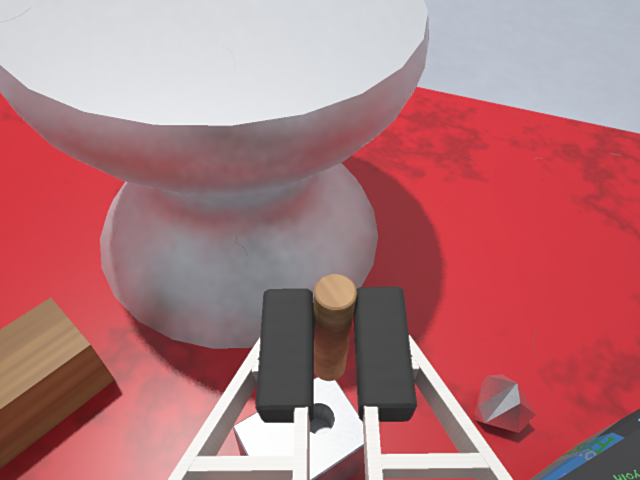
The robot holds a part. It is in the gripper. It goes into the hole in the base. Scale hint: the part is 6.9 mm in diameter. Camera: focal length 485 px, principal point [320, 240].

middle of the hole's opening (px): [319, 418]
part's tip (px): [328, 366]
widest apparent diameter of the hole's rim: 32 px
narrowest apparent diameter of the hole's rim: 31 px
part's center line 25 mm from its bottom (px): [334, 303]
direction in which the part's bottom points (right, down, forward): [-0.02, 0.62, 0.78]
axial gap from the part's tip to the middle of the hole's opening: 42.0 mm
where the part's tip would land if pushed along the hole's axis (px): [318, 429]
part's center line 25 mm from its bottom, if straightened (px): [338, 303]
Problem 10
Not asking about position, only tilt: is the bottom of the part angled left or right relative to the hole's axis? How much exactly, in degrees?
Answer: right, 2°
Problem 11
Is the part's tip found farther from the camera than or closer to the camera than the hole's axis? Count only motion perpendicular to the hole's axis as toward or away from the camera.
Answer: closer
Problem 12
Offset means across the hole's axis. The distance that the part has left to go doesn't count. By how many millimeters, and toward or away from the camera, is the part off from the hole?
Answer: 3.1 mm toward the camera.
